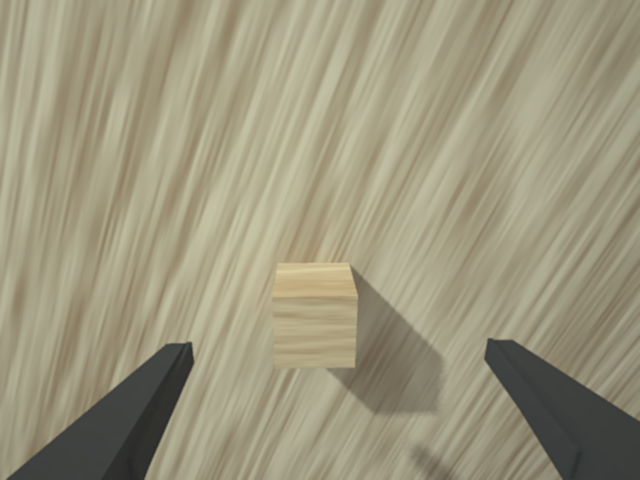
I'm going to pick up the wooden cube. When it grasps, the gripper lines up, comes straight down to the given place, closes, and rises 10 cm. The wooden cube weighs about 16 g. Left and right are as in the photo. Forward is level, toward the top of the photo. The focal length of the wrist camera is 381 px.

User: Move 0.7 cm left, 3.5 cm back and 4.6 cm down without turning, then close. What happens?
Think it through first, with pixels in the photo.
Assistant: Open fingertips: (215, 356) and (409, 354)
Their height above the table: 1.1 cm
Way in: clear.
Between the pads: nothing. They close 0.4 cm to the side of it.
Answer: The fingers miss it, and close on air.
